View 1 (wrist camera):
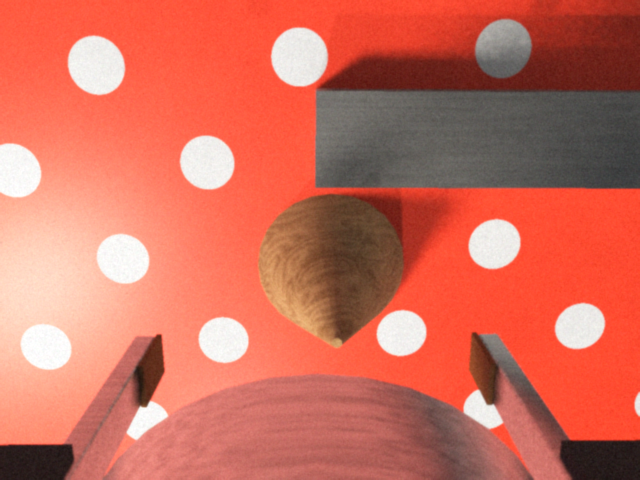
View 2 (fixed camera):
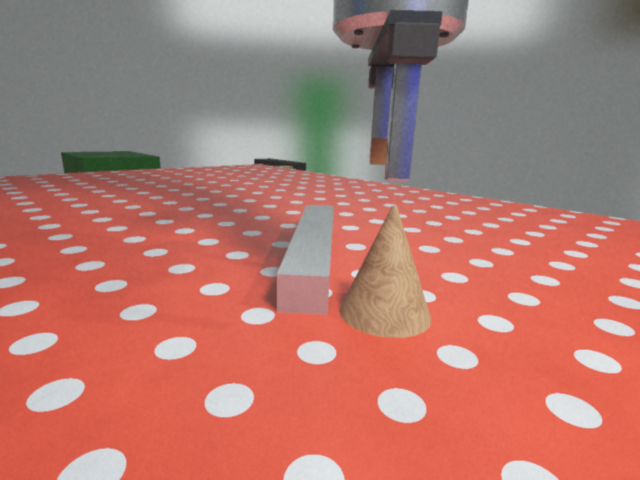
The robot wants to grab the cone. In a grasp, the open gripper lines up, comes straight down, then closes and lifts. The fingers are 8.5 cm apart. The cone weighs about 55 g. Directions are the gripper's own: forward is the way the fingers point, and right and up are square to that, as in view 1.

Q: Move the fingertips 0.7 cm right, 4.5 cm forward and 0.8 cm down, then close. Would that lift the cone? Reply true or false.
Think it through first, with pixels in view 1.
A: Open fingertips: (215, 314) and (455, 313)
Their height above the table: 5.7 cm
Way in: clear.
The fingers overlap it by 2.2 cm from their tips.
Width at the pads: 1.9 cm
Once gripped, the pads press on it about 20° from head-on.
Weight: about 55 g
Center of mass: (332, 281), 0.1 cm horizontally from the middle of where it's gripped
The pads can hold that.
Answer: true
